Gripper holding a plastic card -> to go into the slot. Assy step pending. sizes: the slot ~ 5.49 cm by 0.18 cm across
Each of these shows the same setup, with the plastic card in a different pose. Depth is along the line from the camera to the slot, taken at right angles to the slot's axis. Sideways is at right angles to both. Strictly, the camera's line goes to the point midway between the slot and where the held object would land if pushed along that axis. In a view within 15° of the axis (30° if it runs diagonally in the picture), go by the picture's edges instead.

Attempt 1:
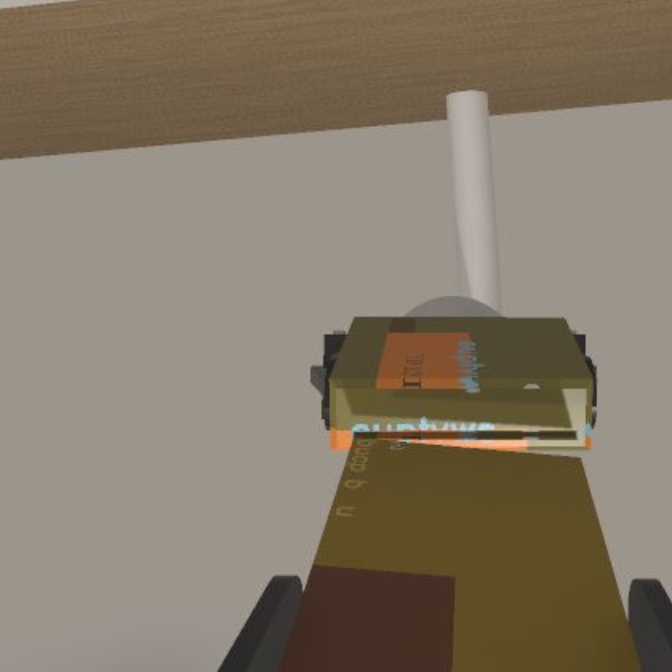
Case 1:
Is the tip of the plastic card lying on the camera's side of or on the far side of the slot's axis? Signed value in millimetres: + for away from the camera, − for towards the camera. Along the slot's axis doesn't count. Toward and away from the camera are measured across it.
0.2
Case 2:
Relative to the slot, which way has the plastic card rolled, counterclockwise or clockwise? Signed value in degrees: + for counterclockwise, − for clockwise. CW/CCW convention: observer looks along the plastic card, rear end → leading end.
-5

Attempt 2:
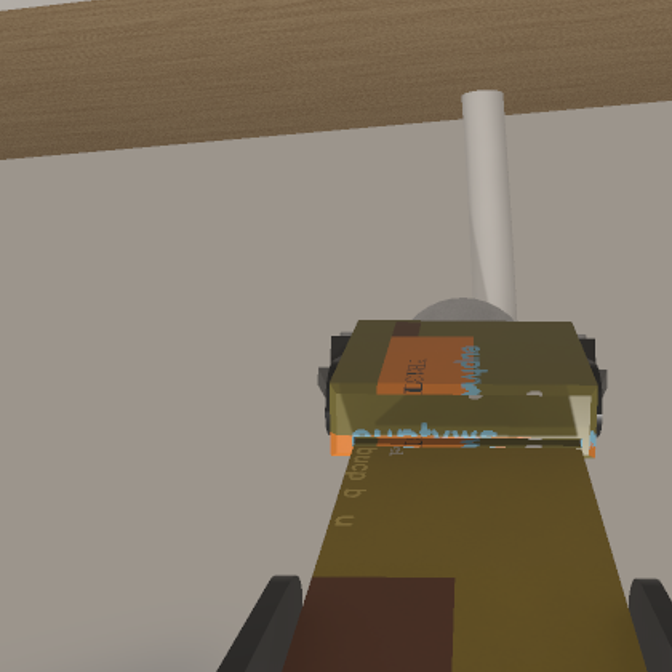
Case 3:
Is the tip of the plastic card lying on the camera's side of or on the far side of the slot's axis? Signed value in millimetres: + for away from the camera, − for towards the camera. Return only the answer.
0.0
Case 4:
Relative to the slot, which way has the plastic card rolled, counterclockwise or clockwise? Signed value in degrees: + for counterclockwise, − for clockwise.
0

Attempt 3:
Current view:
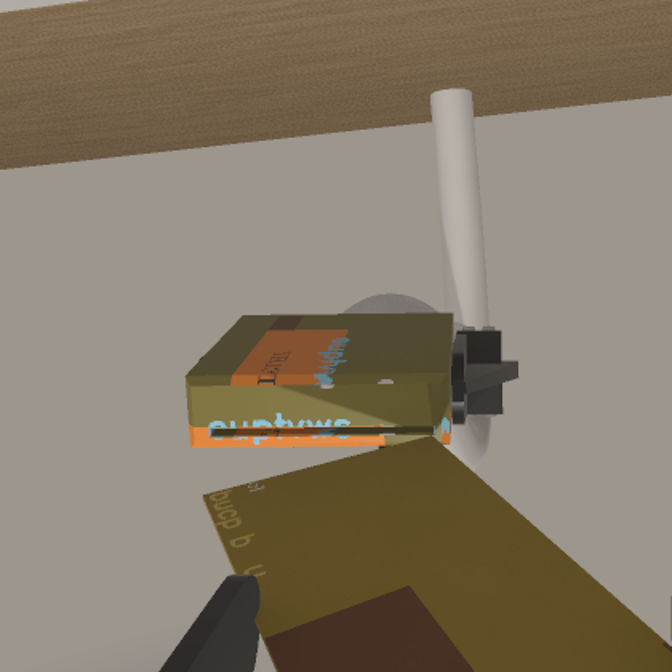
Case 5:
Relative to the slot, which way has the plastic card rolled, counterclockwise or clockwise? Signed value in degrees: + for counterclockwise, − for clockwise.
-1
